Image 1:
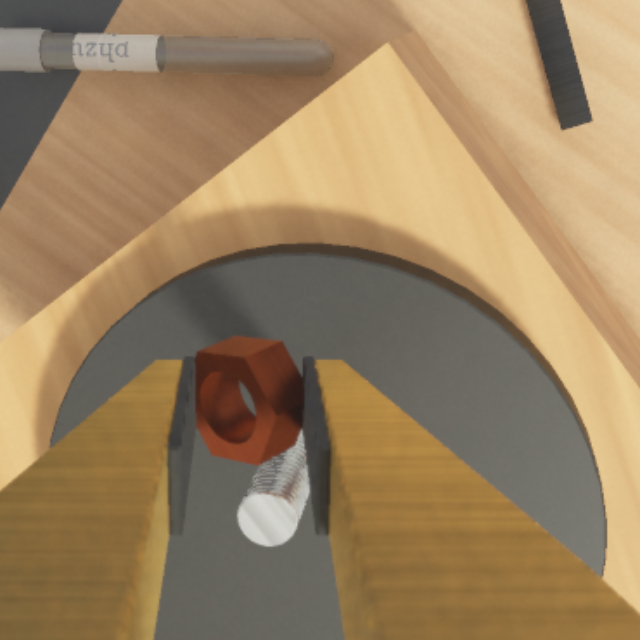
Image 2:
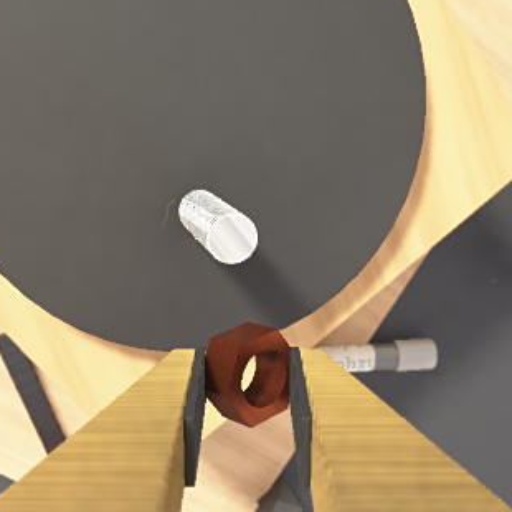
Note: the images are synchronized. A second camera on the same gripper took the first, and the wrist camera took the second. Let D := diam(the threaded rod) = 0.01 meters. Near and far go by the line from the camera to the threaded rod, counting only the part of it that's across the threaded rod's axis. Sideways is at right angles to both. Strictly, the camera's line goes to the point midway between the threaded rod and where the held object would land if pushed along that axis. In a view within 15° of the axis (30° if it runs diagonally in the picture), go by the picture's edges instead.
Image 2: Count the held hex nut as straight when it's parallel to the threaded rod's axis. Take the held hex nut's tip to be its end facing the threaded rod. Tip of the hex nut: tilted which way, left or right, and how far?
29° to the left

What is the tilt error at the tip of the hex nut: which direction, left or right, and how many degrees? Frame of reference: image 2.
Left, 29°

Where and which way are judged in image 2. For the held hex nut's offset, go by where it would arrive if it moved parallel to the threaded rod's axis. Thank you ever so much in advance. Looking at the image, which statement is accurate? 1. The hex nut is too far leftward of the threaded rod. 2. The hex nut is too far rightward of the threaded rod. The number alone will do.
1

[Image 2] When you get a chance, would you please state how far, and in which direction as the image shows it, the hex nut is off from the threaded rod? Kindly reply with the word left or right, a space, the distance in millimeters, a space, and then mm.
left 0.8 mm

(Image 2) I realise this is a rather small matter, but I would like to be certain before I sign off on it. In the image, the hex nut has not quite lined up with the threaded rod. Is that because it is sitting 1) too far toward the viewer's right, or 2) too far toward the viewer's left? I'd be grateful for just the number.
2

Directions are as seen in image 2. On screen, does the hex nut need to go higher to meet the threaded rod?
Yes

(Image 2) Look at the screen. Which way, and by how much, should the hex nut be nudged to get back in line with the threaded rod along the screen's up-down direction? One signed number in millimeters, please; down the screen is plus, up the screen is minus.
-24.0 mm

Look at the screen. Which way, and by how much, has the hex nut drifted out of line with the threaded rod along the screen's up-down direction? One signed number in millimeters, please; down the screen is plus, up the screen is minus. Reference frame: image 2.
+24.0 mm
